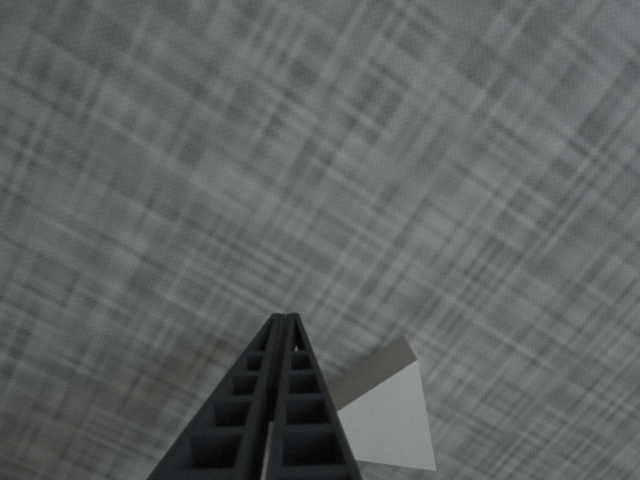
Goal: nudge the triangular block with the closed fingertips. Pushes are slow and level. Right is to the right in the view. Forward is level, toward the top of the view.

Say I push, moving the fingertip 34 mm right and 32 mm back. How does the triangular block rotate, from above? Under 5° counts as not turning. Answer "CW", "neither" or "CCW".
CW

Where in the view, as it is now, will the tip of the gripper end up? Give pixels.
(375, 398)

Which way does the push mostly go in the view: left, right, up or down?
right

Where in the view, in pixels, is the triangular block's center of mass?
(373, 411)

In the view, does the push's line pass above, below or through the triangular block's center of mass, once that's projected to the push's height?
Above it

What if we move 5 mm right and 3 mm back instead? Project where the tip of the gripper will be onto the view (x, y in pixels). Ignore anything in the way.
(299, 334)
